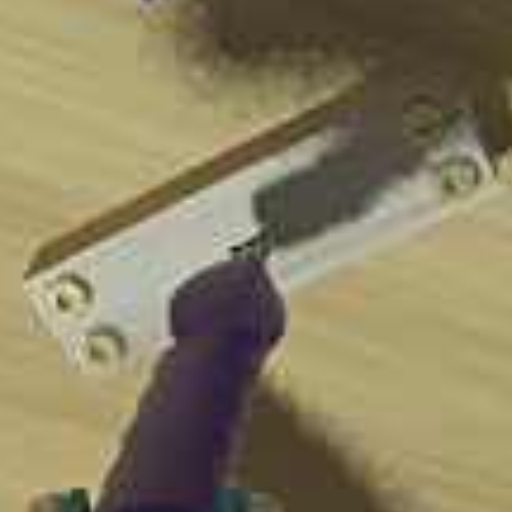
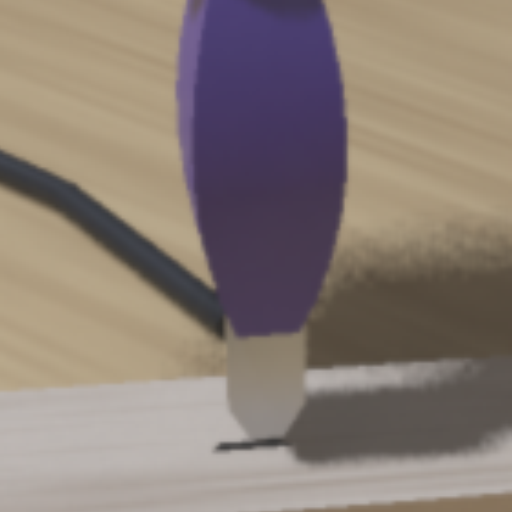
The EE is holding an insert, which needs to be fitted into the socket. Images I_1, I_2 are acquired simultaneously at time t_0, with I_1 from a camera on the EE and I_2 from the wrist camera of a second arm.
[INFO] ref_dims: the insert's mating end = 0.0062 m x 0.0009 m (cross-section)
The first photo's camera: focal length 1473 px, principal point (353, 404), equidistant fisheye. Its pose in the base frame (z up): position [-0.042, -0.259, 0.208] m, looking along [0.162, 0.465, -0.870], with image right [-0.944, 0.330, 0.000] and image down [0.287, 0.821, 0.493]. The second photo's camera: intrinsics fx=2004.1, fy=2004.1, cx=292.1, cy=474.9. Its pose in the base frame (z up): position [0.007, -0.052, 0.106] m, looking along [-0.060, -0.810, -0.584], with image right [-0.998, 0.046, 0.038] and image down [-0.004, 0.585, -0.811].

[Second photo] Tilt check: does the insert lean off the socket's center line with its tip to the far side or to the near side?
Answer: Near side

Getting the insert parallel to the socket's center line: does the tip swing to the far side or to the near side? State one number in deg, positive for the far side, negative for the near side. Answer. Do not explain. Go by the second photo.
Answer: 4.2

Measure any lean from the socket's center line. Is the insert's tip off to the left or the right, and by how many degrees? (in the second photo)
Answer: The right, 2.8°

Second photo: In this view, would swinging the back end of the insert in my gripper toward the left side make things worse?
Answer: Yes

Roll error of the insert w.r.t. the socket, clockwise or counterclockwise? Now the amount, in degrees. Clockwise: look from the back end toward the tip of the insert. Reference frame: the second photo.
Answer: Clockwise, 1.4 deg

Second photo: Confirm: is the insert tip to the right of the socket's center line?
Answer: Yes

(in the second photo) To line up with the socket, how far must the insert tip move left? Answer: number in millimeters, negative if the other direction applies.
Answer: 1.2
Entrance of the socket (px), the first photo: (247, 244)
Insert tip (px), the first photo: (254, 243)
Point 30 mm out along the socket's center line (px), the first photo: (232, 339)
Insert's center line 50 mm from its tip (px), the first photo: (198, 394)
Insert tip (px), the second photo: (266, 436)
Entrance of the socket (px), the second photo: (251, 444)
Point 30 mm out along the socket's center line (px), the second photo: (262, 103)
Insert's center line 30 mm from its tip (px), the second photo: (259, 81)
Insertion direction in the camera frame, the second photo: [-0.04, 0.81, 0.58]
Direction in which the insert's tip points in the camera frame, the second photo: [0.01, 0.85, 0.52]
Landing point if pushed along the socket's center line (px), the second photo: (266, 443)
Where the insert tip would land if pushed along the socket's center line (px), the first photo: (255, 241)

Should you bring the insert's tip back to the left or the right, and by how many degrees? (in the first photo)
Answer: The left, 4.4°

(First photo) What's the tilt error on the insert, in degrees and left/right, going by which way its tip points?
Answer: 4.4° right

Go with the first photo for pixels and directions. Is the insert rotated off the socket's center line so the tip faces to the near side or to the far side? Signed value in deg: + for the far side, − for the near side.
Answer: 2.5
